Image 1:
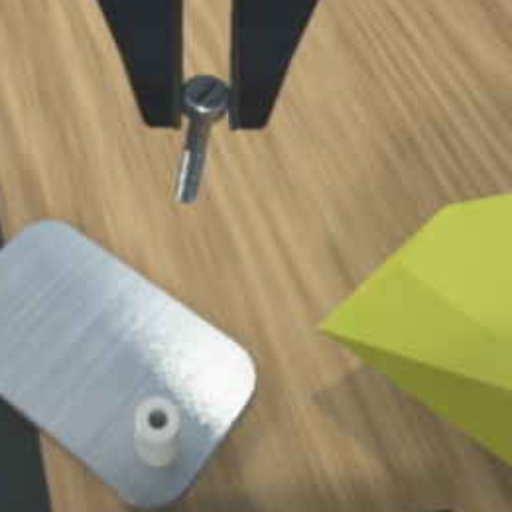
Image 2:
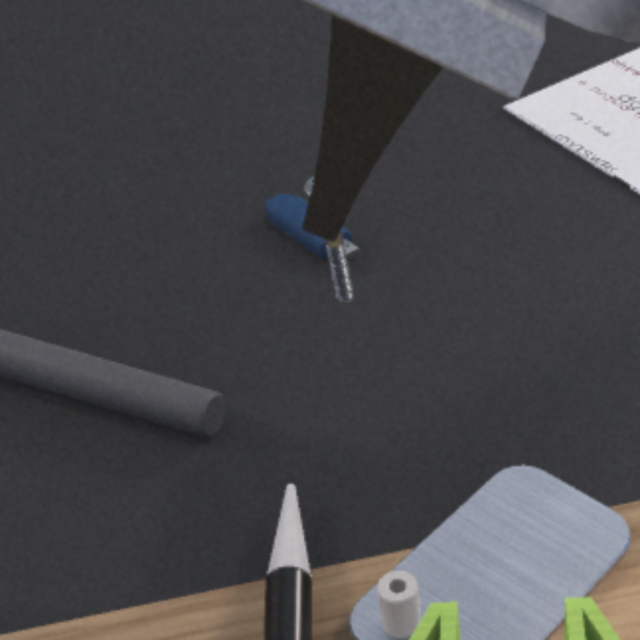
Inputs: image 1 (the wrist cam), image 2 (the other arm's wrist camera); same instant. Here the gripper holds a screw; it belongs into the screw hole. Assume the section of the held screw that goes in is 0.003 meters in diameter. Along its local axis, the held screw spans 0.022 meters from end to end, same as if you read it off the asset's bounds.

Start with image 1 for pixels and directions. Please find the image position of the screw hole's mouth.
x=158, y=418
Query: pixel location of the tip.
x=185, y=195
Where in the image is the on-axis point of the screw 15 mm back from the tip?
x=199, y=129
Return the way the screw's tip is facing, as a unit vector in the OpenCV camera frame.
[-0.12, 0.66, 0.74]
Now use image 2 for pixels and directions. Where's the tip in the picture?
x=345, y=296
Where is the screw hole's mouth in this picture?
x=397, y=585
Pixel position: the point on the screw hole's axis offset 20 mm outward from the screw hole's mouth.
x=390, y=531
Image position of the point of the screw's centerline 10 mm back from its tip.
x=336, y=249
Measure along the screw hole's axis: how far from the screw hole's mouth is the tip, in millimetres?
86.3 mm
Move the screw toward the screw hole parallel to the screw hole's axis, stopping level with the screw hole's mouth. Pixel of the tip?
x=387, y=597
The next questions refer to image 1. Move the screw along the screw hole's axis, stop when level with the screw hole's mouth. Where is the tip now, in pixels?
x=175, y=429
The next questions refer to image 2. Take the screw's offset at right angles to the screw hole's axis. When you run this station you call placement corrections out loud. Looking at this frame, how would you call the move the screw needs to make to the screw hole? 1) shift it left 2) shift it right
2
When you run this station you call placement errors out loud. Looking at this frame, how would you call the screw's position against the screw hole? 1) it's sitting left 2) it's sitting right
1
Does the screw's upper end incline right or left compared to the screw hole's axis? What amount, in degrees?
3° left
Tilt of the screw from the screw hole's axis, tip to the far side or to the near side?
Far side
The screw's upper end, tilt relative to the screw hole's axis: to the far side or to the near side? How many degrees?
4° to the near side
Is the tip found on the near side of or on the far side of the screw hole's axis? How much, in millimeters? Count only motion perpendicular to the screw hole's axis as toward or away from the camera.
3.2 mm to the near side
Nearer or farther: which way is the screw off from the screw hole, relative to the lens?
Nearer
